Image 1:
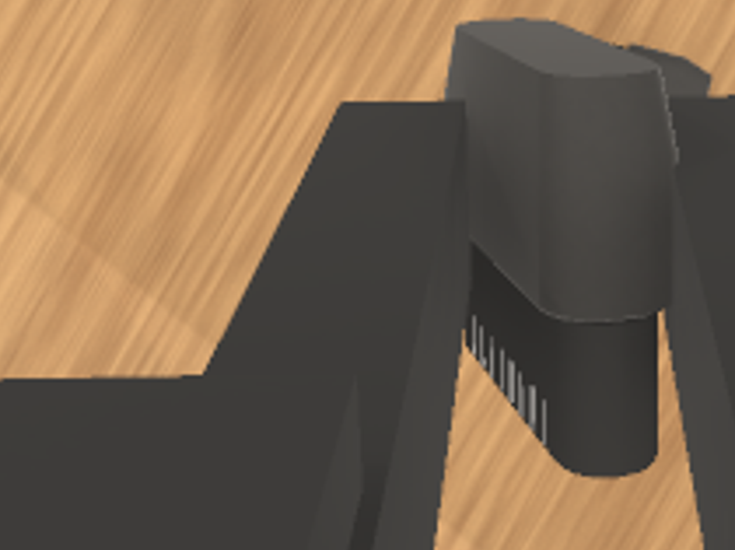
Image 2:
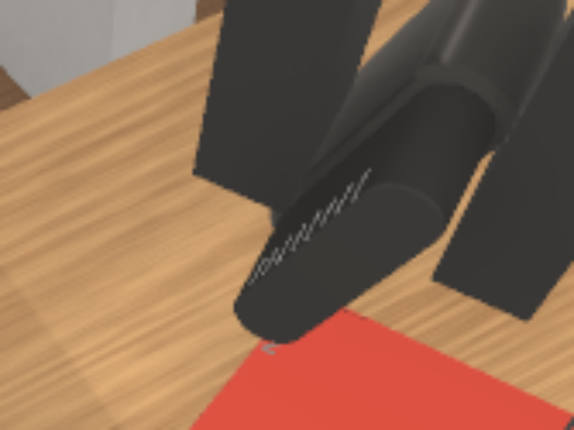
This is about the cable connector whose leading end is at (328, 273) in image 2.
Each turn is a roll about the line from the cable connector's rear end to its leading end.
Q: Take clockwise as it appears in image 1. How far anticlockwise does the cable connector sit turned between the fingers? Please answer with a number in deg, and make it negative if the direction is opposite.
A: 19
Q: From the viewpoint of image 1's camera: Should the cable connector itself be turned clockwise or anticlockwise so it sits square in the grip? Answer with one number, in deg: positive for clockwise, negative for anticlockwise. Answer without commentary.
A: 19
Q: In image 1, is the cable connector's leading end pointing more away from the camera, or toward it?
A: away
